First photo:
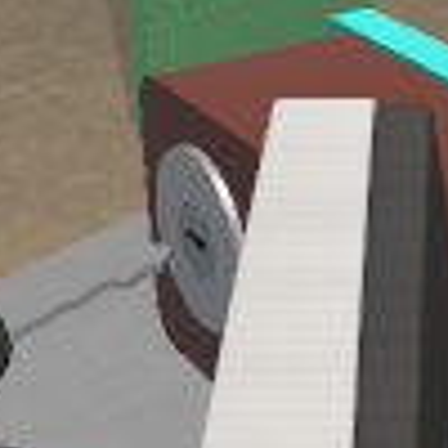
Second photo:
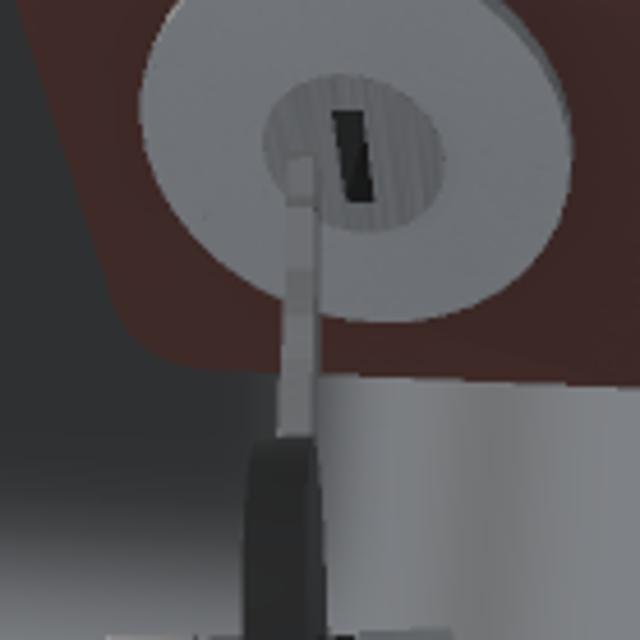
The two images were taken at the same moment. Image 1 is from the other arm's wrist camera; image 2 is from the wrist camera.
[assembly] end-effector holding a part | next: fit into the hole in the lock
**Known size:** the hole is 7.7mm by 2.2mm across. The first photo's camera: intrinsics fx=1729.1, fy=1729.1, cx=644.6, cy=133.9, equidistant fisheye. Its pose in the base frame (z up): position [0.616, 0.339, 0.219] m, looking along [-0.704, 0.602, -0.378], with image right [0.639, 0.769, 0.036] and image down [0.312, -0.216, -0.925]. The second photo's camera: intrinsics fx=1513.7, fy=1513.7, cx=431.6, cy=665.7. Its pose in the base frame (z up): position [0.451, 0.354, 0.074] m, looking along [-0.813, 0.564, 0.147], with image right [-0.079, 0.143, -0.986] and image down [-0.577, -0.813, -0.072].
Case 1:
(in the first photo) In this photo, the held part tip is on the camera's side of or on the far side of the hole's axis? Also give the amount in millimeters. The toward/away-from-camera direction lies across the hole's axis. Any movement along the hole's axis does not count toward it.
4.5 mm to the camera's side
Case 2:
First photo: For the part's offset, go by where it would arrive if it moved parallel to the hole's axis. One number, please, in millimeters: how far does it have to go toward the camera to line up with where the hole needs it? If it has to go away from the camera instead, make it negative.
-4.5 mm
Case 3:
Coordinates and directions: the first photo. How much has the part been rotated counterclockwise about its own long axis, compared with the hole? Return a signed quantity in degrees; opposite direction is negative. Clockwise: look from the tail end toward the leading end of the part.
-5.2
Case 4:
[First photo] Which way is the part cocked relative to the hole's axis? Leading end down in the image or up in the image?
Up
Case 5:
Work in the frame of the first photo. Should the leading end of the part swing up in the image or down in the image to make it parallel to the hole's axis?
Down
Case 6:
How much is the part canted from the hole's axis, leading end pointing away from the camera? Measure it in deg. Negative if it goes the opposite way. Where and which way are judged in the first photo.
-5.6
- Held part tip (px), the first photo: (169,251)
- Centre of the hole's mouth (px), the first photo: (196,240)
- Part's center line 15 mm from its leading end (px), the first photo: (85,289)
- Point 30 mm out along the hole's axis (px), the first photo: (25,288)
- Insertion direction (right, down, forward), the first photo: [0.77, -0.22, 0.60]
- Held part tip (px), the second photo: (305,166)
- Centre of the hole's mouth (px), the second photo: (353,157)
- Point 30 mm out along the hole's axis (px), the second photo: (268,467)
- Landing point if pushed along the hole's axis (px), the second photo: (323,105)
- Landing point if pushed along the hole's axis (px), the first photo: (207,241)
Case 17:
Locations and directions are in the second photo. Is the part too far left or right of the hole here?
left
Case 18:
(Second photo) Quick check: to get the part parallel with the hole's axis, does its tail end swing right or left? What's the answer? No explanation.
Left
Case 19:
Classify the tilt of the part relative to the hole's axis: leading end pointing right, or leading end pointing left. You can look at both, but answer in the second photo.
Left
